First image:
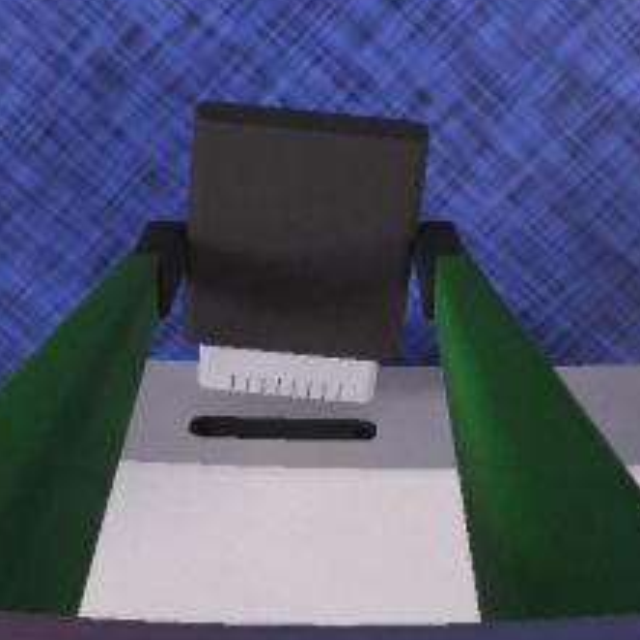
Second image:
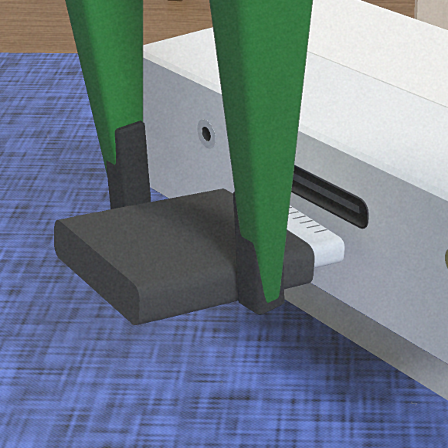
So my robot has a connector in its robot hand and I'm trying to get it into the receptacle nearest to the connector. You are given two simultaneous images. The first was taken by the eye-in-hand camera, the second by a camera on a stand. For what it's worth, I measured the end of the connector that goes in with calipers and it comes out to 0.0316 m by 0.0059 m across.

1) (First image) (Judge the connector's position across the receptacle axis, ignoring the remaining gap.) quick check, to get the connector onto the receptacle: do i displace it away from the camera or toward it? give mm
toward the camera, 7.1 mm
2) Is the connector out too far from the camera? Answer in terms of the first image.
Yes
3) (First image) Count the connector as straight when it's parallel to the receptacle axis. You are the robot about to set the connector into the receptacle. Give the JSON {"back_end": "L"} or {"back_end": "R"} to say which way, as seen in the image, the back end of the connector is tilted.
{"back_end": "R"}
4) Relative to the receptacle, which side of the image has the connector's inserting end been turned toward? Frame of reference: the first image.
Left
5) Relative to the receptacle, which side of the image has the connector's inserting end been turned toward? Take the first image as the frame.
Left
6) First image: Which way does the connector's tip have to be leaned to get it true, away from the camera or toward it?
Toward
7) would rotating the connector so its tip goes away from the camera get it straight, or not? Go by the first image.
no
